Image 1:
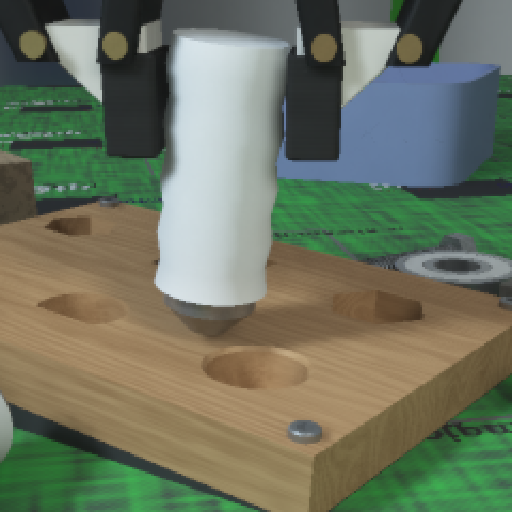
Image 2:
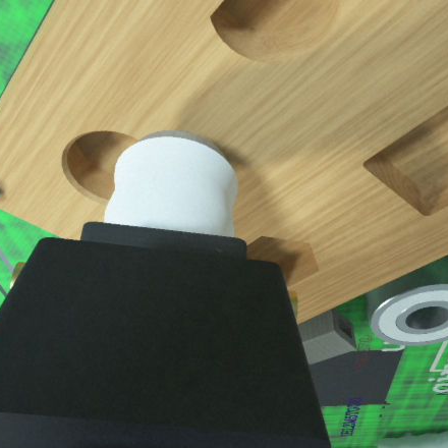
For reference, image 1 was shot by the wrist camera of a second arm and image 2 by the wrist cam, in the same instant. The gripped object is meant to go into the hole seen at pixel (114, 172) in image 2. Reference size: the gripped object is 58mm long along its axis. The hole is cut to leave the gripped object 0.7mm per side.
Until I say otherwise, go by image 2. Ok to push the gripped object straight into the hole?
No. Swing the gripped object's back end 3.3° toward the camera, pivoting on its tip. Shift the gripped object 13.0 mm left and 13.5 mm away from the camera. Then push it straight in.
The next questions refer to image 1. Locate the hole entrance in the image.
x=257, y=366
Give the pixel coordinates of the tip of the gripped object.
x=207, y=326
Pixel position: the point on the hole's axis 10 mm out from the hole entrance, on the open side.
x=260, y=320
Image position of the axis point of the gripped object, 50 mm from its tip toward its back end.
x=227, y=83
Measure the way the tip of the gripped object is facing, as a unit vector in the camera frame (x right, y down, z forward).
[-0.10, 0.85, 0.52]
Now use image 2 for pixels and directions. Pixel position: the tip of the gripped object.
x=182, y=147
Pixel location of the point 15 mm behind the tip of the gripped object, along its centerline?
x=173, y=205
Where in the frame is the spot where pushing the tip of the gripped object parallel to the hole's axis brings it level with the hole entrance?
x=183, y=139
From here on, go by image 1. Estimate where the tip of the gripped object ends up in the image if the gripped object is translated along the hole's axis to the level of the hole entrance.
x=207, y=336
